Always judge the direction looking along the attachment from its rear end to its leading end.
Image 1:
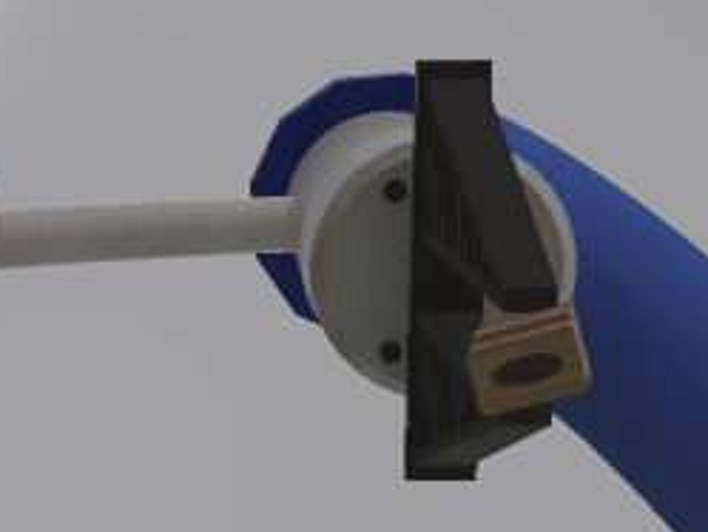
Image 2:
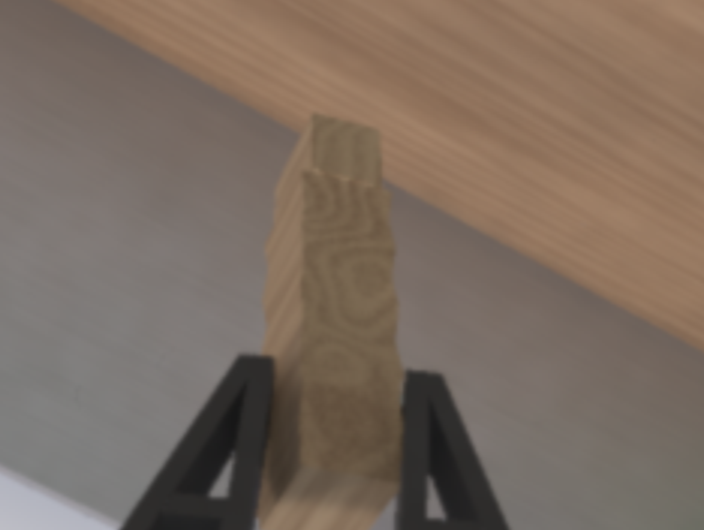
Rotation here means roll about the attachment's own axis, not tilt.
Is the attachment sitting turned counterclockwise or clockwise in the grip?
Clockwise
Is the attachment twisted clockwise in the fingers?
Yes
